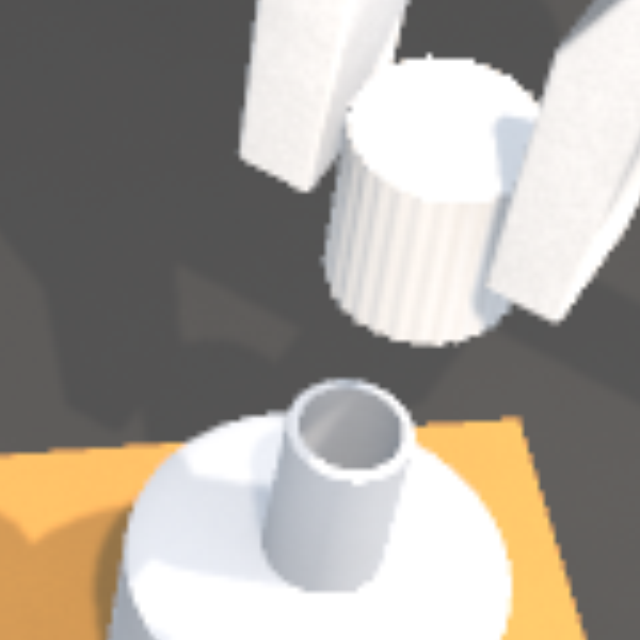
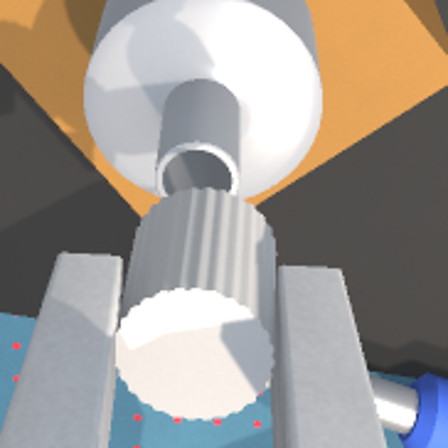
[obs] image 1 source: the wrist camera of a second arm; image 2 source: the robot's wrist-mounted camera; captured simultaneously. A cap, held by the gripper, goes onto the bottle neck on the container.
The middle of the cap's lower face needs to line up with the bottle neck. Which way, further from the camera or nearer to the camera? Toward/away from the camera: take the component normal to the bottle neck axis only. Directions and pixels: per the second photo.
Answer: Further
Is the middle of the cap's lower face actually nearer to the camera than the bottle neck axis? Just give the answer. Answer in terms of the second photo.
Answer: Yes
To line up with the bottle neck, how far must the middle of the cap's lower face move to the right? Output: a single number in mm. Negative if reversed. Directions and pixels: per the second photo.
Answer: -1.6
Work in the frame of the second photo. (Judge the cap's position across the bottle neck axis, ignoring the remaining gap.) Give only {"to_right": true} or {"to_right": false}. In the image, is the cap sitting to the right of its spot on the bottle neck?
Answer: {"to_right": true}
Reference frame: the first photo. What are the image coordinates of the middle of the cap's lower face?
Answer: (420, 271)
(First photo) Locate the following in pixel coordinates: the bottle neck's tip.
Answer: (351, 428)
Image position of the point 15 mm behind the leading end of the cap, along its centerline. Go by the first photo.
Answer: (442, 157)
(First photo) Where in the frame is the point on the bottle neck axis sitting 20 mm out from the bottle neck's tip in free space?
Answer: (384, 291)
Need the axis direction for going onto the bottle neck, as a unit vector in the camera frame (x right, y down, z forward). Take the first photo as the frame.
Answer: [-0.06, 0.64, 0.76]
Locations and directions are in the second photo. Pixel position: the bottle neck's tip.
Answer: (197, 180)
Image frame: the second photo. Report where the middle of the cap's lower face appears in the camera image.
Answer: (205, 248)
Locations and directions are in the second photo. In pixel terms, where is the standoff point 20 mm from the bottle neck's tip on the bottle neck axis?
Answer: (190, 271)
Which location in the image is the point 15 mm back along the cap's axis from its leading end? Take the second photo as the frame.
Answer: (195, 332)
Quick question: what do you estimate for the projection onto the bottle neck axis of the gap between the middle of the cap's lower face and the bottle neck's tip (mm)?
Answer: 20.3 mm
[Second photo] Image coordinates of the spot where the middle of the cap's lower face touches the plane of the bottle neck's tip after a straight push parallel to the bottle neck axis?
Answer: (209, 158)
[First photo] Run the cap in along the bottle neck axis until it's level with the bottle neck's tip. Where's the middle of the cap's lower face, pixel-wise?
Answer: (385, 410)
